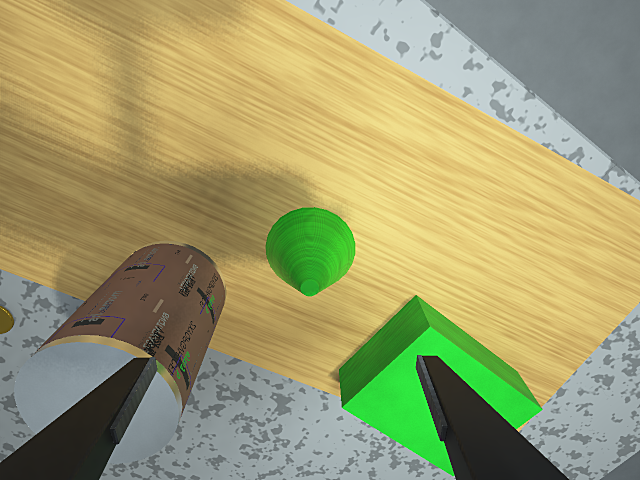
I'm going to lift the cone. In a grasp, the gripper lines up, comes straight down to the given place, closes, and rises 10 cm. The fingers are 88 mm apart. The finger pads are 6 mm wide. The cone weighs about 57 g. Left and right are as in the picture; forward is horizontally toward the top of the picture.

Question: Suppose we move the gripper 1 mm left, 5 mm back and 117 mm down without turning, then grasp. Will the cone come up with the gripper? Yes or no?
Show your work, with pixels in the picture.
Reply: Open fingertips: (225, 239) and (368, 239)
Their height above the table: 25 mm
Way in: clear.
The fingers overlap it by 6 mm from their tips.
They only catch its edge, so the first finger pushes it aside.
Answer: No

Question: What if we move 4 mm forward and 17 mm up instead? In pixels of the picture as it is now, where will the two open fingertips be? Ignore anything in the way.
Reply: (133, 391) and (430, 389)

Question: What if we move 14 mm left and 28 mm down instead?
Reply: (146, 315) and (364, 314)
